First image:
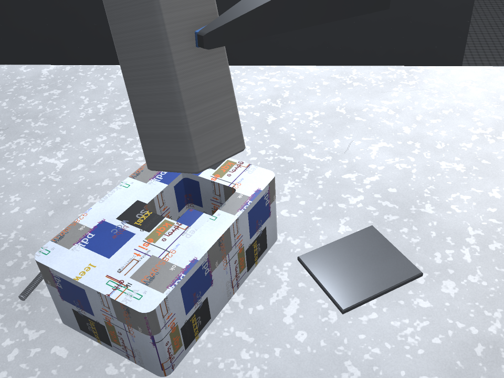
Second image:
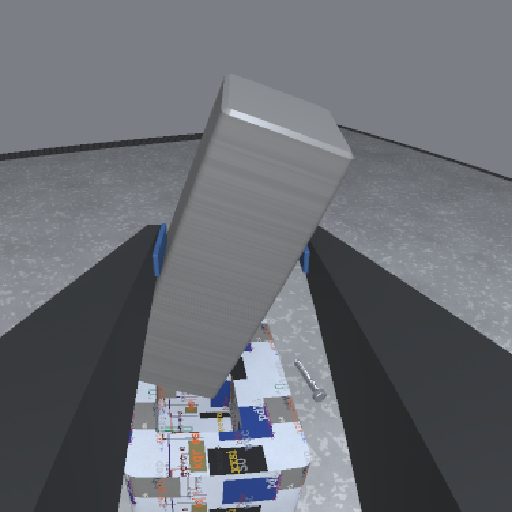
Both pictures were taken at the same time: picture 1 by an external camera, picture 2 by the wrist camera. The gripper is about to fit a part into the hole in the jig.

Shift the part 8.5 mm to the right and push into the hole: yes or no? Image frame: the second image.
No. Swing the part's rear end 17 degrees to the left and 12 degrees away from the viewer, pivoting on its lower end. Twist it 6 degrees anticlockwise, as seen from its rear end. Then make that move, and slide it straight in.
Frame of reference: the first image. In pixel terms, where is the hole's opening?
[190, 198]
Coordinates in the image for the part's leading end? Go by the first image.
[197, 160]
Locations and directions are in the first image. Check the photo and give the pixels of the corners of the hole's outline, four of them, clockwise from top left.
[142, 208], [183, 171], [237, 189], [198, 230]
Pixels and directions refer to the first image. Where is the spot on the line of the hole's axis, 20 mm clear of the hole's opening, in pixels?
[185, 166]
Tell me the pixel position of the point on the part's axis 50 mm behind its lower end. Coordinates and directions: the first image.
[171, 50]
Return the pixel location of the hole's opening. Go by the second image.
[196, 402]
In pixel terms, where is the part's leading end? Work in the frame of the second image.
[174, 355]
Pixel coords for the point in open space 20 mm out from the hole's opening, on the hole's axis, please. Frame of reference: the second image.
[196, 367]
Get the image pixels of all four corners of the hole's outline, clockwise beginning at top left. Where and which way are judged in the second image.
[156, 376], [232, 374], [242, 430], [155, 433]
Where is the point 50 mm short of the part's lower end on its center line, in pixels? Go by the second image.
[217, 261]
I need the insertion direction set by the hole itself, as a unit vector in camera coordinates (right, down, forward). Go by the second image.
[-0.04, 0.95, 0.32]
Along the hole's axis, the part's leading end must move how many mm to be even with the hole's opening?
26.4 mm
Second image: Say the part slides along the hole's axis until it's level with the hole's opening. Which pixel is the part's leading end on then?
[175, 402]
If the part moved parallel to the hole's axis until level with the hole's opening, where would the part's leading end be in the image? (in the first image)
[203, 204]
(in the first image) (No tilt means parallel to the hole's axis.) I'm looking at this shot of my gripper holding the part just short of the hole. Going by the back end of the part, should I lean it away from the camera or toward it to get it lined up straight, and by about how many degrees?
Toward the camera, 20°
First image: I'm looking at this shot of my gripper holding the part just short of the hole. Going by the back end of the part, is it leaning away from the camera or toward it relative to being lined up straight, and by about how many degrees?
Away from the camera, 20°
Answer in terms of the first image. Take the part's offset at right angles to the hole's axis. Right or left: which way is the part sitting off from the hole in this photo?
right
